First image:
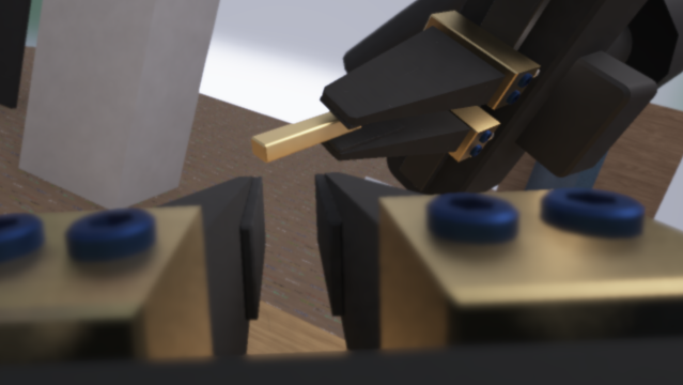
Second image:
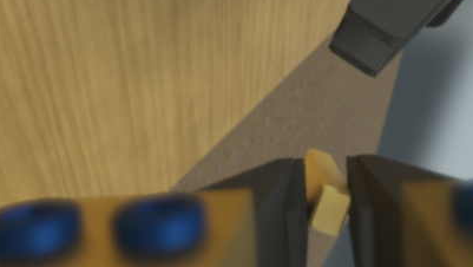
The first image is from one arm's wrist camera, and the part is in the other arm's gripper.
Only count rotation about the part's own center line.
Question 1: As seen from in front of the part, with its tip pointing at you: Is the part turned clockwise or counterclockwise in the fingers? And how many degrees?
counterclockwise, 23°

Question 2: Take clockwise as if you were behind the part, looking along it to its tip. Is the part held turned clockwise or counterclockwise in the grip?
clockwise

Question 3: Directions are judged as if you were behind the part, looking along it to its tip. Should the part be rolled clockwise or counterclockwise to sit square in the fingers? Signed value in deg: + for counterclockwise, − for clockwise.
+23

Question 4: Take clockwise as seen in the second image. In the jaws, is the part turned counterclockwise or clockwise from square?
clockwise

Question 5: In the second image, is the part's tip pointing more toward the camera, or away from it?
away
